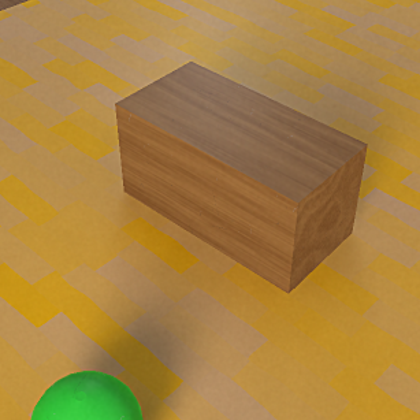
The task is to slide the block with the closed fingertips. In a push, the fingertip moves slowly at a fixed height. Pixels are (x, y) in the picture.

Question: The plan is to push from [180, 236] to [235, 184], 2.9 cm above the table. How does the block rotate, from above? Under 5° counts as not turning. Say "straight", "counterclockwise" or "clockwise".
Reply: counterclockwise
